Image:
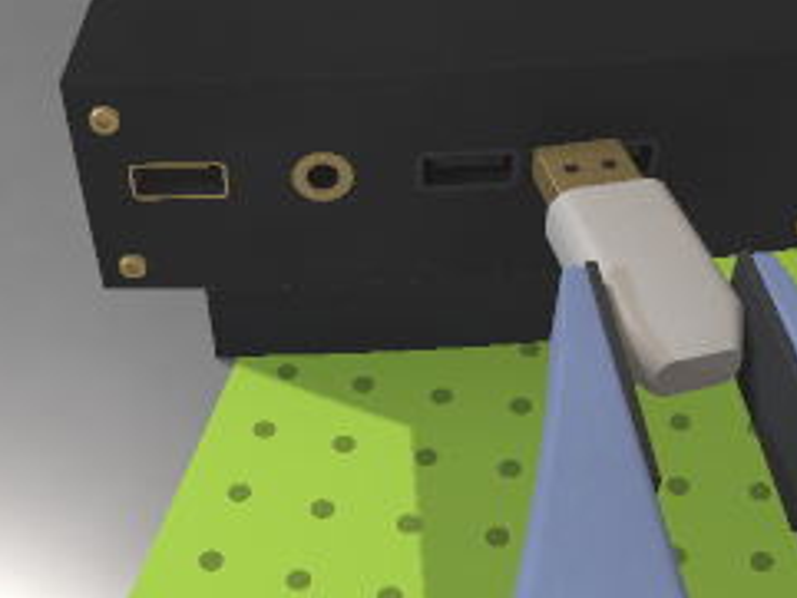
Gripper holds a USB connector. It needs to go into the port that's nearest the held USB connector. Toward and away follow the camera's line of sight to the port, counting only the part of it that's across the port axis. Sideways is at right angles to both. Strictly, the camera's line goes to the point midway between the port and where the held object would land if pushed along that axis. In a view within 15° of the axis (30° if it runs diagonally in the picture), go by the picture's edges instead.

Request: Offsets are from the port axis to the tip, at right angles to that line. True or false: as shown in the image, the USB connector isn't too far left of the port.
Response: False
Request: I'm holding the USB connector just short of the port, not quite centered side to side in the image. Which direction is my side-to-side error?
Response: Leftward.
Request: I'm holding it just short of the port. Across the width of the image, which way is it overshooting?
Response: To the left.
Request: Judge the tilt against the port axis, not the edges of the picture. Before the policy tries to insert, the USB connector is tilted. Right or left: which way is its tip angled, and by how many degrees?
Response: Left, 7 degrees
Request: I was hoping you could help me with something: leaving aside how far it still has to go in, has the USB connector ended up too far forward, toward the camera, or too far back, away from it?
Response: forward
